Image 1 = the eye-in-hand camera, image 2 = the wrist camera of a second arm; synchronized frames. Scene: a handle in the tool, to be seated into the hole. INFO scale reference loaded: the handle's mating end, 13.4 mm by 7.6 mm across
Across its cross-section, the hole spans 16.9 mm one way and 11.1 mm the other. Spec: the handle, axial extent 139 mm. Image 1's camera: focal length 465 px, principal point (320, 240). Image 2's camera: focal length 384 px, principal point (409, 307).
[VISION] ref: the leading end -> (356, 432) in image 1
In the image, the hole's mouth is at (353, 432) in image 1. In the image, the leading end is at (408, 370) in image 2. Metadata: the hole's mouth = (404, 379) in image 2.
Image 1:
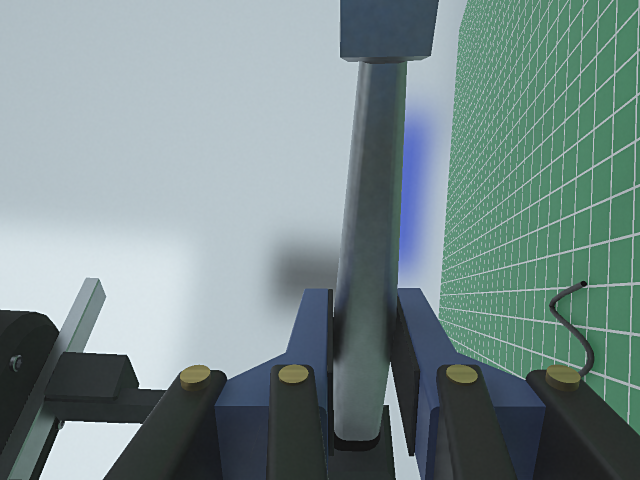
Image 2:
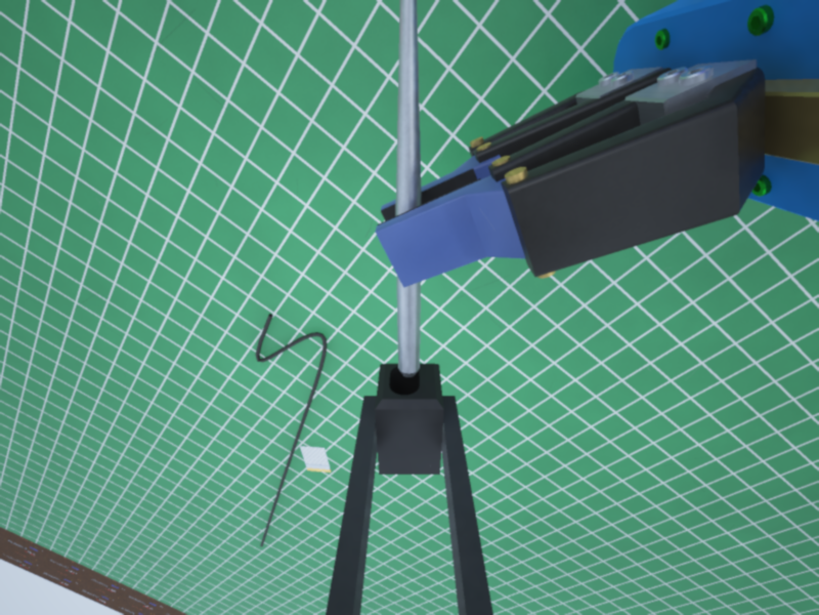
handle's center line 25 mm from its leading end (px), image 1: (359, 392)
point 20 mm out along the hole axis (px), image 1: (354, 402)
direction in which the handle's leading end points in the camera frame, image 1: [0.02, 0.71, 0.70]
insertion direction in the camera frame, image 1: [0.03, 0.71, 0.70]
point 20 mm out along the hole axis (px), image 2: (404, 334)
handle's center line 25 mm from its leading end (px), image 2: (408, 311)
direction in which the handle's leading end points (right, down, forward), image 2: [0.00, 0.87, 0.50]
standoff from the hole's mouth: 4 mm
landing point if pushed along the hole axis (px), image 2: (408, 377)
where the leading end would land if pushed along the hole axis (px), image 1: (355, 437)
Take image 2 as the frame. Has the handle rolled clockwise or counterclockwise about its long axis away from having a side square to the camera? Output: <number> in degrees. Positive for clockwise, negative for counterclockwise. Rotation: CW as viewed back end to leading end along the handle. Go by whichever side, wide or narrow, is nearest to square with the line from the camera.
0
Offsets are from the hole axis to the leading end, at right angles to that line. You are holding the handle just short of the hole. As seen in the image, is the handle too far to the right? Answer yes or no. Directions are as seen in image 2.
Yes
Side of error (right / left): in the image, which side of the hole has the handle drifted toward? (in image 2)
Right
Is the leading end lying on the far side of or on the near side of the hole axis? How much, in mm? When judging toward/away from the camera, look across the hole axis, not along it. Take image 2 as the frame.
1 mm to the far side
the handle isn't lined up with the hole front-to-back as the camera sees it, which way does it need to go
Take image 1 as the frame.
back, away from the camera
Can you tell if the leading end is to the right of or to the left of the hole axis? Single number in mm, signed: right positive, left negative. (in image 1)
+1
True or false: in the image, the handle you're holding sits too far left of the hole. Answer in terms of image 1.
False
